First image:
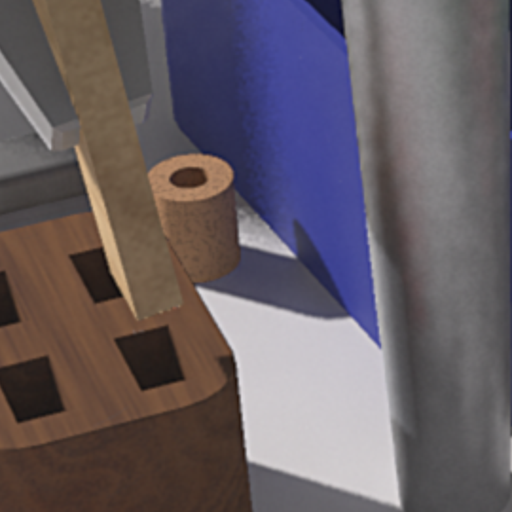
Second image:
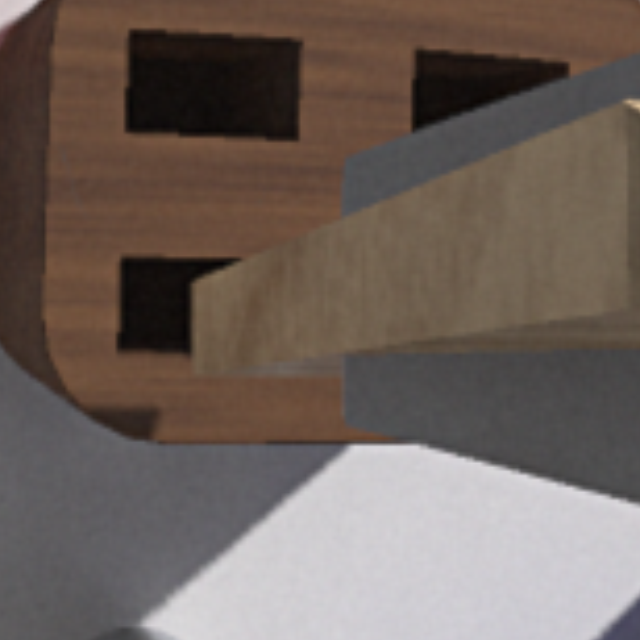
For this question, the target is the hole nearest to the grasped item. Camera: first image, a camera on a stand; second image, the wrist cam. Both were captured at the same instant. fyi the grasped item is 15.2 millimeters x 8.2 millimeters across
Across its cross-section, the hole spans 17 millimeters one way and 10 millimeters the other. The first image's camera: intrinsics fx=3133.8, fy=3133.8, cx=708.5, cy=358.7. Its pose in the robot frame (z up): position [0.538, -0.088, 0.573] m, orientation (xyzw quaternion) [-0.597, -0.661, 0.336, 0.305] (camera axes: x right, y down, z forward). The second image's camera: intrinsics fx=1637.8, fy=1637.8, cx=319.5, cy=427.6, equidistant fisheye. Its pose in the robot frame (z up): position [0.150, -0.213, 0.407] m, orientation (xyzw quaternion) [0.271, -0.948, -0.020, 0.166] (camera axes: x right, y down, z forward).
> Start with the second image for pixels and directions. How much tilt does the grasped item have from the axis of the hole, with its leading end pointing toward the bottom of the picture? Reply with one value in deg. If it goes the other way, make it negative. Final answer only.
7
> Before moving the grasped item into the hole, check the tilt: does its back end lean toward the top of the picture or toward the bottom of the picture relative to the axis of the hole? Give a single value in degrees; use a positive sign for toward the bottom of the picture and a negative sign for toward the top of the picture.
-7
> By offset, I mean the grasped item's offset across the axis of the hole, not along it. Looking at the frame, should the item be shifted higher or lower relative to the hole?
Higher
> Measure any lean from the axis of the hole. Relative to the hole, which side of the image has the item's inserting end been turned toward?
Right
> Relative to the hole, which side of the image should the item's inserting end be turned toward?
Left
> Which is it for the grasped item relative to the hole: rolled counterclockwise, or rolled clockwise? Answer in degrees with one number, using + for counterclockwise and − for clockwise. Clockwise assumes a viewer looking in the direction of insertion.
0
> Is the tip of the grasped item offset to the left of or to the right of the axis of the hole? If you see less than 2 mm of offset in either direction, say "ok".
right
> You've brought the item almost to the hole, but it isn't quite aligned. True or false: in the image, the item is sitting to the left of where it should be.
False
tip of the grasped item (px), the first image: (147, 290)
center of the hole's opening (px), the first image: (154, 357)
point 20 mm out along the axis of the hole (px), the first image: (142, 261)
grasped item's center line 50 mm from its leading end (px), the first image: (80, 51)
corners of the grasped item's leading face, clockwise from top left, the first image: (116, 275), (154, 261), (179, 306), (141, 320)
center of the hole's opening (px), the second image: (206, 310)
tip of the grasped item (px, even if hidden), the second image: (275, 330)
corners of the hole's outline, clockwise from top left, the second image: (119, 255), (294, 260), (290, 363), (116, 361)
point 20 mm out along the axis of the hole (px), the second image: (263, 324)
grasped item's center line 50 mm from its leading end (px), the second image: (484, 282)
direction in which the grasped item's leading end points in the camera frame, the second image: [-0.27, 0.00, 0.96]
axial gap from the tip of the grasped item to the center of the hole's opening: 11.5 mm
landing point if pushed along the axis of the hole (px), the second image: (242, 321)
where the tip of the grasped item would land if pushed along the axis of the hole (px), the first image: (154, 345)
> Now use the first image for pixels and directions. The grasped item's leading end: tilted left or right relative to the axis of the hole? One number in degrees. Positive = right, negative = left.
7
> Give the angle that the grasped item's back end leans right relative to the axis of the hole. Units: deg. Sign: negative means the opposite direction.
-7
